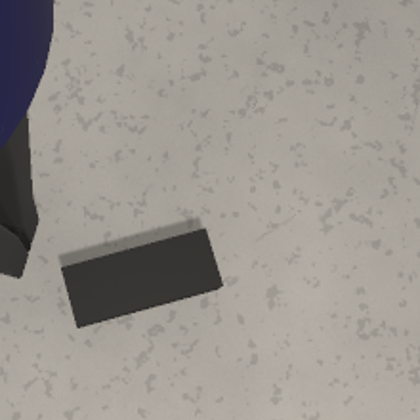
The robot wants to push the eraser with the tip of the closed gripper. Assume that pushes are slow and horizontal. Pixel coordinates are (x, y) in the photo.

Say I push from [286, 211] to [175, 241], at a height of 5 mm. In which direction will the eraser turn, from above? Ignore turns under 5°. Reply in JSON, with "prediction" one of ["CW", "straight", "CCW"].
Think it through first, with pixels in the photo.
In the photo, it goes mostly left.
The center of mass is at [141, 278].
The push's line passes above the center of mass.
Pushing left, above the center of mass, turns it counterclockwise.
Answer: {"prediction": "CCW"}
